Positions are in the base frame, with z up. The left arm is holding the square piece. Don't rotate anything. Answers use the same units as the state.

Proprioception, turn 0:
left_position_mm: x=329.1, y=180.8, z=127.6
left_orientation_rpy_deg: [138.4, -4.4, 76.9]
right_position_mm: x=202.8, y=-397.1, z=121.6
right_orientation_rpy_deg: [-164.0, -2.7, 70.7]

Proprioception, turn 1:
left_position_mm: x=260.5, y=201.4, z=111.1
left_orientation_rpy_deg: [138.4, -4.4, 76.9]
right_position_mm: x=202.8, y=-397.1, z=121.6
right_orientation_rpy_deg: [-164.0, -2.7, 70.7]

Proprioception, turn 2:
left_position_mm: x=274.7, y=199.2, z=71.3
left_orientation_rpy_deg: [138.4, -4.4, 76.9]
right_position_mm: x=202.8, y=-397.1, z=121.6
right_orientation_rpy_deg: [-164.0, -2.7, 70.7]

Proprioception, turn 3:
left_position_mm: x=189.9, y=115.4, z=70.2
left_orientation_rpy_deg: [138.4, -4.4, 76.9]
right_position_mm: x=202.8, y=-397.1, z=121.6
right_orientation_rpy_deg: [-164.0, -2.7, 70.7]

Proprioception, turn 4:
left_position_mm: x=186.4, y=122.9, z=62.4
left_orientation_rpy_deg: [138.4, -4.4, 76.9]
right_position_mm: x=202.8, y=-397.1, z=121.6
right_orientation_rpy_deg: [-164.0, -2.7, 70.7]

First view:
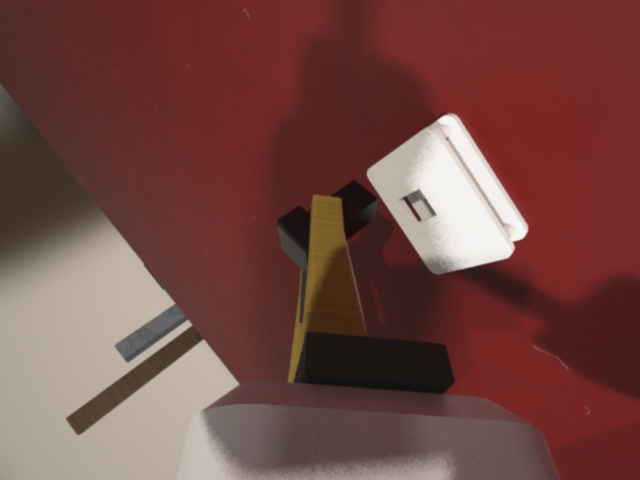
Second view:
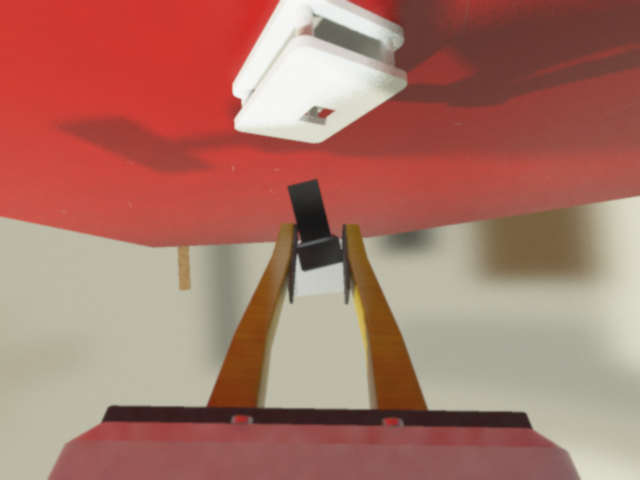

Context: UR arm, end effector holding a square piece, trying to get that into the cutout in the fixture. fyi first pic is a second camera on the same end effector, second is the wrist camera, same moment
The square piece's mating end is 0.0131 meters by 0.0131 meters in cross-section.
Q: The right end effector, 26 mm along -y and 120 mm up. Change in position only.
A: x=0.0, y=-26.0, z=120.0

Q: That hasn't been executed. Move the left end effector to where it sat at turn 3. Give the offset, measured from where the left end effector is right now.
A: x=3.5, y=-7.5, z=7.8

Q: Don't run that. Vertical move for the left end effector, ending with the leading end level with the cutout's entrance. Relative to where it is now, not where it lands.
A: x=0.0, y=0.0, z=-23.4

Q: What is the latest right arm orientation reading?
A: [-164.0, -2.7, 70.7]
